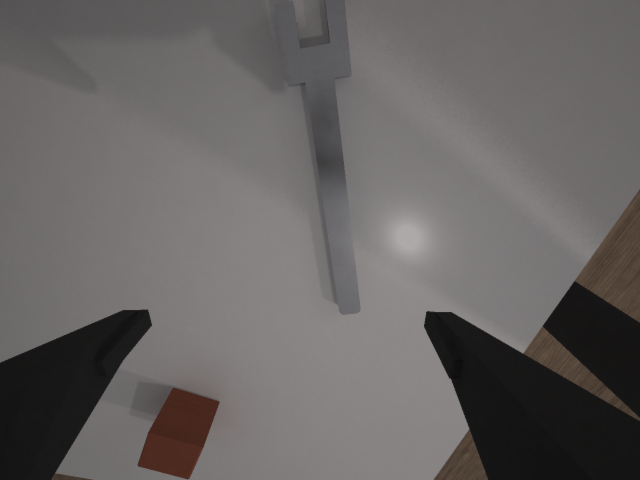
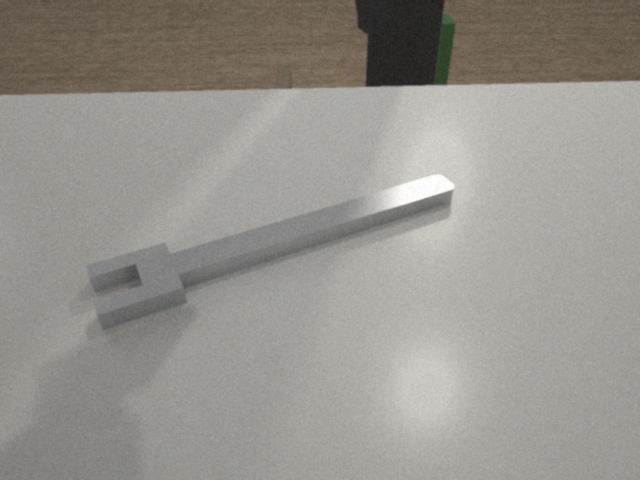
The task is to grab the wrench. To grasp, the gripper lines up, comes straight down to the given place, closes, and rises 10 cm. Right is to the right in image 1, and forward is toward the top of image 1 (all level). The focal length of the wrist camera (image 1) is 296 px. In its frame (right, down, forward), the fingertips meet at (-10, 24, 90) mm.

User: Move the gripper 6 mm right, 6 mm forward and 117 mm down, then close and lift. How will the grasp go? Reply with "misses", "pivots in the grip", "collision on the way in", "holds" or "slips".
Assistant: misses

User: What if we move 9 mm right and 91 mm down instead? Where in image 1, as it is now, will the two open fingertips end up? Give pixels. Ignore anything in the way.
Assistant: (248, 221) and (389, 221)

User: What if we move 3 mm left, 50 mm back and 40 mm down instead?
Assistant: (210, 350) and (379, 351)
